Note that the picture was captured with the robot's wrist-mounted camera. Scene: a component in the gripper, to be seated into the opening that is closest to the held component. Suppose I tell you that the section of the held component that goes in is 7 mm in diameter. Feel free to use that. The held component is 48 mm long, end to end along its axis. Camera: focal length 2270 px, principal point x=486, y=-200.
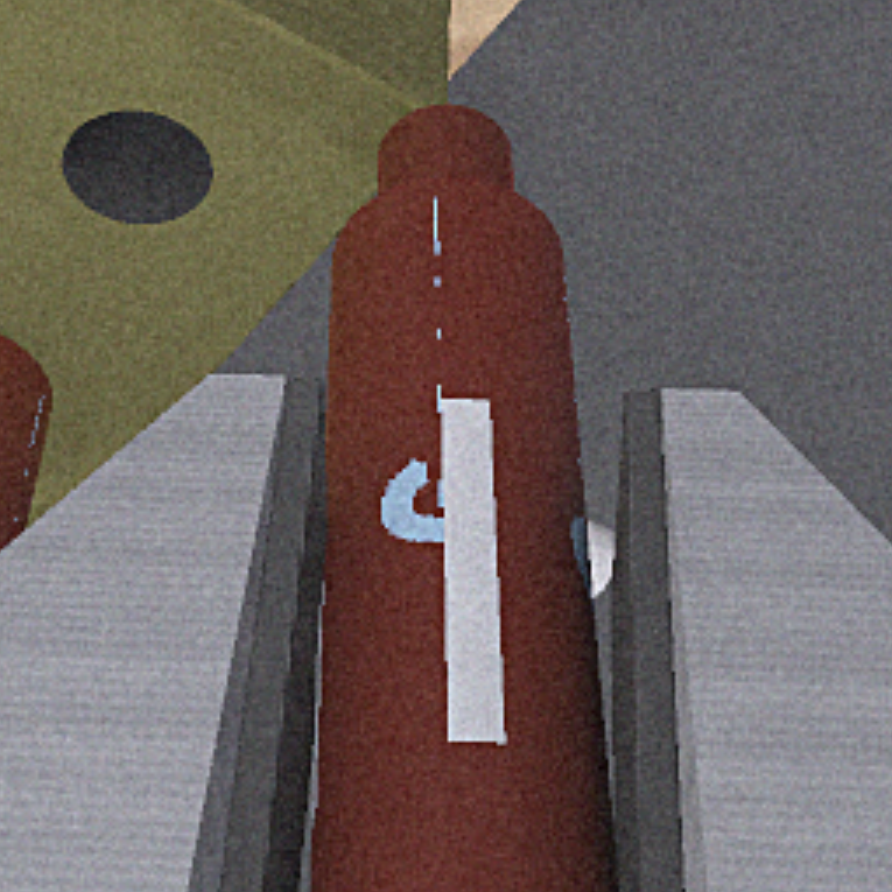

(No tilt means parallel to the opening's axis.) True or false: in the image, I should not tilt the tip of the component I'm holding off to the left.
True
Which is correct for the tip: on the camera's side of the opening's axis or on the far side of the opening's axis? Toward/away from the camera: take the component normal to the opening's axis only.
Camera's side
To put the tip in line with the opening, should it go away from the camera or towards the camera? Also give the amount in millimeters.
4 mm away
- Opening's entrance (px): x=137, y=168
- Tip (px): x=445, y=153
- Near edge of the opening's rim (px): x=141, y=110
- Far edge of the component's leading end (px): x=436, y=203
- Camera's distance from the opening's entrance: 12.3 cm
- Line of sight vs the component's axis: 41°
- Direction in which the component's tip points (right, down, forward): [-0.03, -0.53, 0.85]
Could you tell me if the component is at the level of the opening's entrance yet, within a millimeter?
Yes
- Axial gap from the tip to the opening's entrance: 1 mm
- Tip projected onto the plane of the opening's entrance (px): x=445, y=144
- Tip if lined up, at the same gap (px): x=135, y=177
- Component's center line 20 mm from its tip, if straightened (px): x=435, y=452
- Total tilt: 2°
